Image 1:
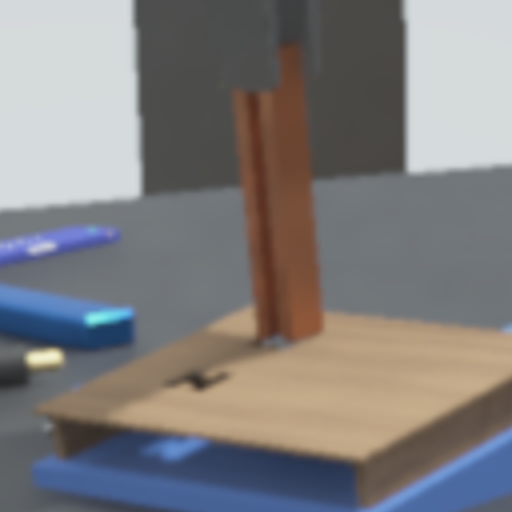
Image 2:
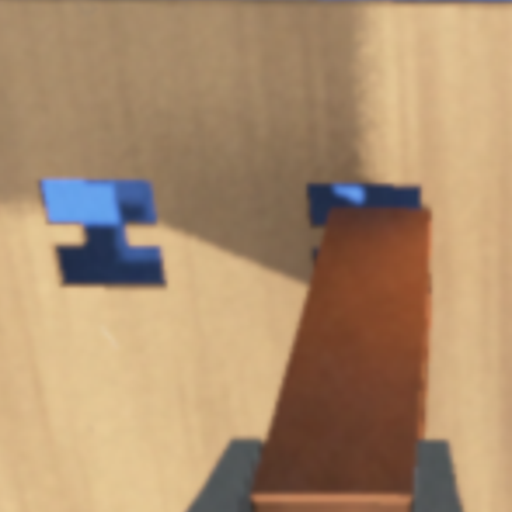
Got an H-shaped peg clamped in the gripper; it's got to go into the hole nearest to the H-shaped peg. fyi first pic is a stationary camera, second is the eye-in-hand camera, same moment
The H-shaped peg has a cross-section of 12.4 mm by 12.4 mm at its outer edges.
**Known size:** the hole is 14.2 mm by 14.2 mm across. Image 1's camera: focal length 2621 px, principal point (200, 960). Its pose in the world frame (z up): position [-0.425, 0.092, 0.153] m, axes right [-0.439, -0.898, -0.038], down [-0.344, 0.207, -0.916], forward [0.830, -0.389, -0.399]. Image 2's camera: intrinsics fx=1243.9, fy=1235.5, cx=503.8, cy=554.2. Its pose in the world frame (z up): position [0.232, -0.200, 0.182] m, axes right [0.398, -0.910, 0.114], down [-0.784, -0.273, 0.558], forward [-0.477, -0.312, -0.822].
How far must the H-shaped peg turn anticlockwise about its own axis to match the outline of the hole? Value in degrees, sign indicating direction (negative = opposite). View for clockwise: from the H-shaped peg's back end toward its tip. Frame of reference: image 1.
1
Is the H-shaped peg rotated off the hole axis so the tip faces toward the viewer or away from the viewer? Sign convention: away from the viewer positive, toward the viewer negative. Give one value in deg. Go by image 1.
-3
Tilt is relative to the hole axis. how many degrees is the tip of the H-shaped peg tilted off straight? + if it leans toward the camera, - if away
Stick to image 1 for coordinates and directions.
+3°
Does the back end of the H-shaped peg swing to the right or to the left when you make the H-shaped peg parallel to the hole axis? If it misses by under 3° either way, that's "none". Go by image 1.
none
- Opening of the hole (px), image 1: (280, 339)
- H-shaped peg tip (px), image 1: (290, 335)
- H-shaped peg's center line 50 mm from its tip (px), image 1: (272, 136)
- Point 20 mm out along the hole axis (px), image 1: (271, 262)
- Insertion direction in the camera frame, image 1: [0.13, 0.86, 0.49]
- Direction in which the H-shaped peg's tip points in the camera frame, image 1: [0.11, 0.89, 0.45]
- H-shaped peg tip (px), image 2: (382, 255)
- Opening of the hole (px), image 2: (366, 239)
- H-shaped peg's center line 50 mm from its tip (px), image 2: (355, 438)
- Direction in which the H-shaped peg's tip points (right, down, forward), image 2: [-0.03, -0.55, 0.84]
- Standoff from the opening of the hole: 1 mm
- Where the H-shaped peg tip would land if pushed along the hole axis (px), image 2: (383, 253)
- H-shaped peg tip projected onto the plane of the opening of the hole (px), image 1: (291, 338)
